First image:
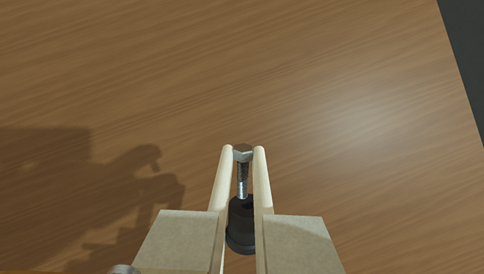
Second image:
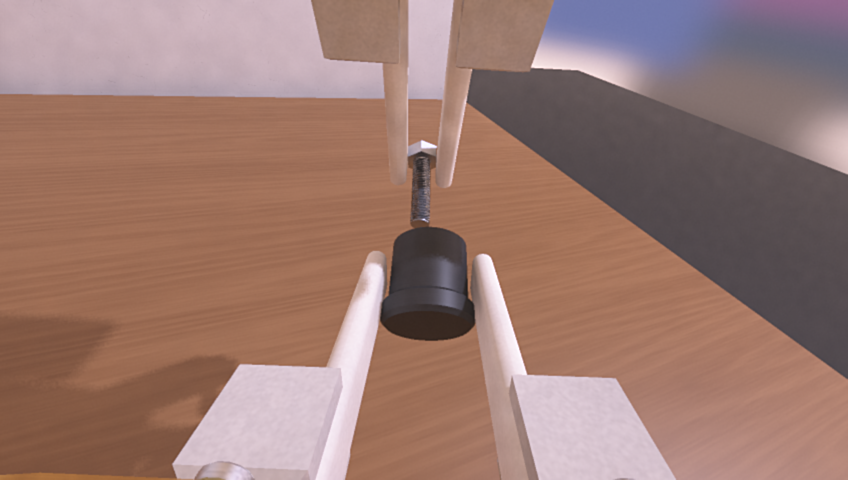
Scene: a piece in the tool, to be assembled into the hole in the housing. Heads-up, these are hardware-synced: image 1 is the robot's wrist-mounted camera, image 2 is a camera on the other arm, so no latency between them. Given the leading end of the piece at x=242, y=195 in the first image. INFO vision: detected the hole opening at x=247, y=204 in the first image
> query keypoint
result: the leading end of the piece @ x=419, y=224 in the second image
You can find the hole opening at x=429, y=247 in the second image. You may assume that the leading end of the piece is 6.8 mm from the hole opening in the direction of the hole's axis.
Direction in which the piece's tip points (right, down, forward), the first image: [-0.02, 0.90, 0.43]
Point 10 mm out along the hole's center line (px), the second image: x=430, y=219
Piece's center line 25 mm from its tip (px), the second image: x=422, y=159
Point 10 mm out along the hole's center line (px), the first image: x=248, y=189
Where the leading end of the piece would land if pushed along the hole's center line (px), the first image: x=241, y=206

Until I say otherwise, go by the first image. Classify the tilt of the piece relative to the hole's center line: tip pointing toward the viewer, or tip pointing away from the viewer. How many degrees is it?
Away, 6 degrees

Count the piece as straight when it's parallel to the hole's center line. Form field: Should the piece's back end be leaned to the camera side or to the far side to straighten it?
The back end should be leaned 6° to the far side.
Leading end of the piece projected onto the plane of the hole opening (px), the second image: x=418, y=243
